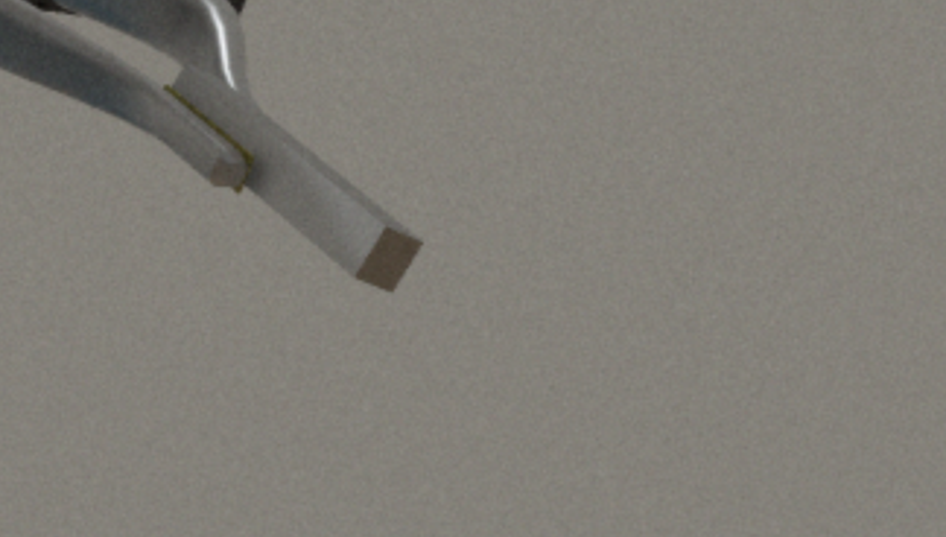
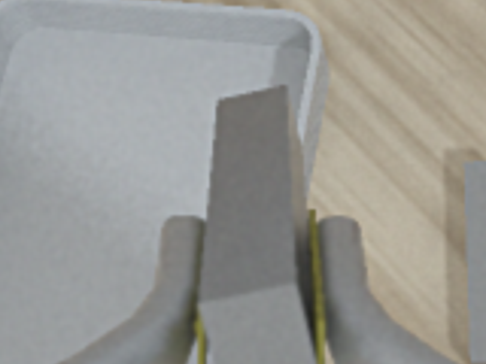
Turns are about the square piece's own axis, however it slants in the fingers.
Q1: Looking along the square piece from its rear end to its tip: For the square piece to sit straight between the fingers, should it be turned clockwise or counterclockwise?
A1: clockwise
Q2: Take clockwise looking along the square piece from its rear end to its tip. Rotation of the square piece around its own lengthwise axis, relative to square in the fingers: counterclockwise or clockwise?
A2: counterclockwise
